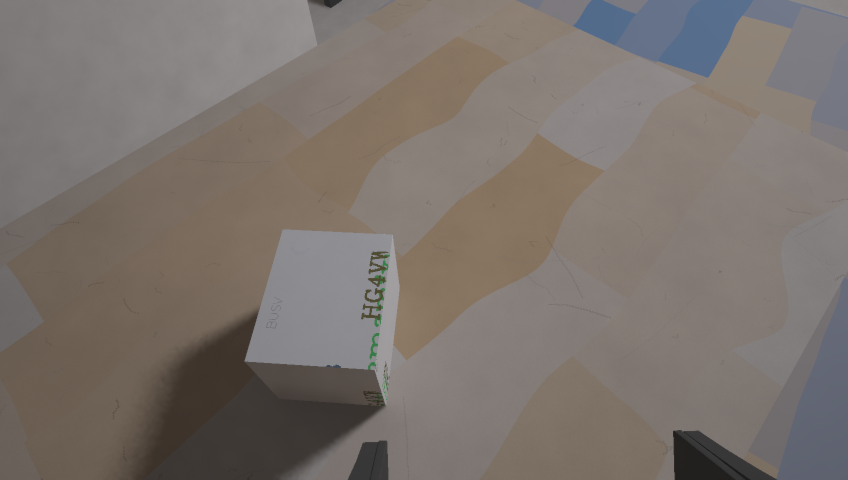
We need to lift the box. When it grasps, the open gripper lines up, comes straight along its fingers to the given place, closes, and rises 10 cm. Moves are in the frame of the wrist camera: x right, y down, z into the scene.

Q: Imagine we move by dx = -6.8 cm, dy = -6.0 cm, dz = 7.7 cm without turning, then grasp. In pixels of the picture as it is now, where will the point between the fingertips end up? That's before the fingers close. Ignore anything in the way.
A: [329, 236]

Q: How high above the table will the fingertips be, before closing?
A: 5.6 cm

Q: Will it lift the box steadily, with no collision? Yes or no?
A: No

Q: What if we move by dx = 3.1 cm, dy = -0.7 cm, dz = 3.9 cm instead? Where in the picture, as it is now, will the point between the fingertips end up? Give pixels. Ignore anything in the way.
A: [594, 387]

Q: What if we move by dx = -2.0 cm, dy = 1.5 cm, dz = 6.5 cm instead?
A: [444, 423]

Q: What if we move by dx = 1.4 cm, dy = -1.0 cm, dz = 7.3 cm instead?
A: [526, 356]

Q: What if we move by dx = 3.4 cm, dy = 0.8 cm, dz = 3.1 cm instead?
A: [615, 441]

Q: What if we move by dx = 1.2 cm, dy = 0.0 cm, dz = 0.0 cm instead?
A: [575, 461]

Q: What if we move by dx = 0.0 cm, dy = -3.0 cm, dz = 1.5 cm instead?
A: [519, 336]
